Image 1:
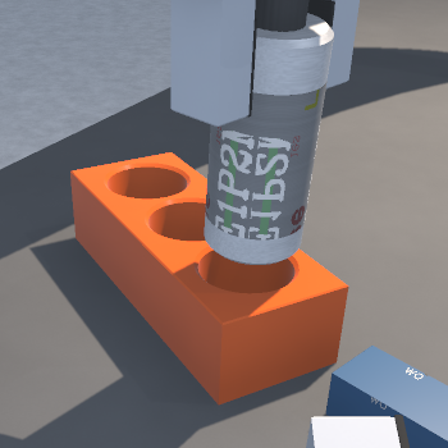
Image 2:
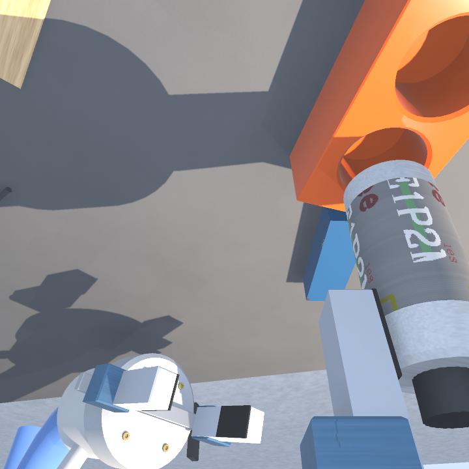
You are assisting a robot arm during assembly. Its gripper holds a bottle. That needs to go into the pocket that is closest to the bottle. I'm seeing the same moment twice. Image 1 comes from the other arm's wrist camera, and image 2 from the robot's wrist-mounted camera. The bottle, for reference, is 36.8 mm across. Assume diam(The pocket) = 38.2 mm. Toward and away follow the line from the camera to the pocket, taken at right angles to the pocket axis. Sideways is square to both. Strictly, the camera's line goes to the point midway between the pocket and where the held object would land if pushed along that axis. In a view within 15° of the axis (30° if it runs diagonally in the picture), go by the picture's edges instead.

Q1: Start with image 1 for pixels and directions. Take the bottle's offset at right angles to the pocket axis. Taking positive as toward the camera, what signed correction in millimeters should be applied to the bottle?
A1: -2.7 mm
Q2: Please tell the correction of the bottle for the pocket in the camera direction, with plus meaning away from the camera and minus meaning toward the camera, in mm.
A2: +2.7 mm
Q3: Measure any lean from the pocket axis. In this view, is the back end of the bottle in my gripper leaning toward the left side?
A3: No
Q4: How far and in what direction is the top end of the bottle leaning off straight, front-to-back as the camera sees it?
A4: 4° toward the camera
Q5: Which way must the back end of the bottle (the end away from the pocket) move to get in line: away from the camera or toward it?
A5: Away from the camera
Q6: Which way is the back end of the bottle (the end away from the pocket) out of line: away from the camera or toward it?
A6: Toward it
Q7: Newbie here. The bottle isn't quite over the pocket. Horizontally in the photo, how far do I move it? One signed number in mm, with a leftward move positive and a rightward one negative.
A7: +1.5 mm
